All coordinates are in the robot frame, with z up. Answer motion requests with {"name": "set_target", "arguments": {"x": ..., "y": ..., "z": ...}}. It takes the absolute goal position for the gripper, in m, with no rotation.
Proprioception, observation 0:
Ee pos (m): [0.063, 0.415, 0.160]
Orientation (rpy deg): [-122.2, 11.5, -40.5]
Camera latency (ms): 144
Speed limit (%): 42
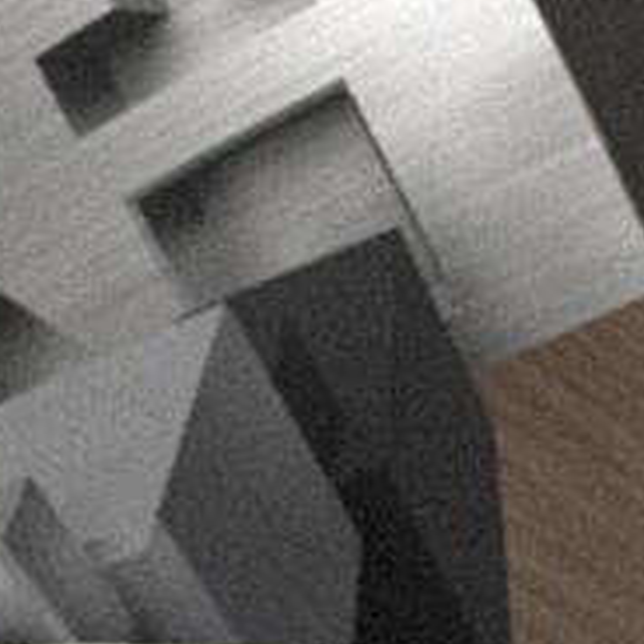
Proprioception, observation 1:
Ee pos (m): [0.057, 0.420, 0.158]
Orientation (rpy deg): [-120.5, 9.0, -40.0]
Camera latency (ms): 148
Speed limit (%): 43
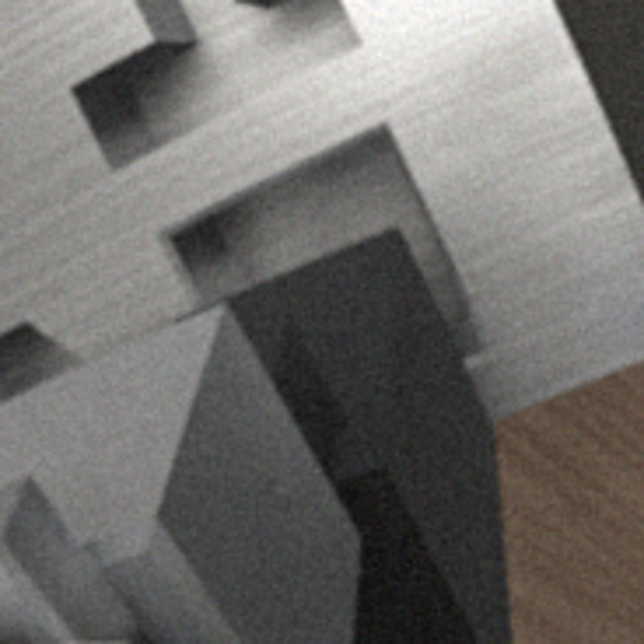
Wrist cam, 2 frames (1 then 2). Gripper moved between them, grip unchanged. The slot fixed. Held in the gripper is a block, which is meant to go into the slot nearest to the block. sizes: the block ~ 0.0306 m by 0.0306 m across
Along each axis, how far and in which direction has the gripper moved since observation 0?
[-0.006, 0.005, -0.002]
